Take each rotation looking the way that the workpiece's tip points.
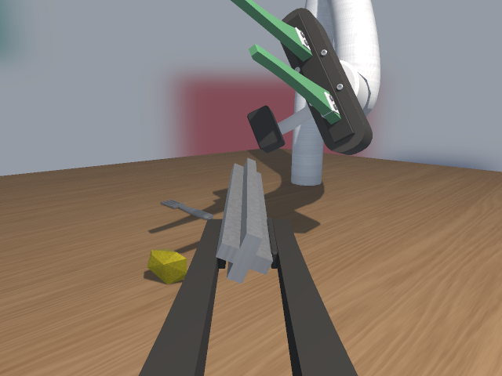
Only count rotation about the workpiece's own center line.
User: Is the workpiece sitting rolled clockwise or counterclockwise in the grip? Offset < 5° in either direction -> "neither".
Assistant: Clockwise

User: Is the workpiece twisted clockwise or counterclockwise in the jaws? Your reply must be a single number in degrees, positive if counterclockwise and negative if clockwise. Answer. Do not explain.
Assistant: -22
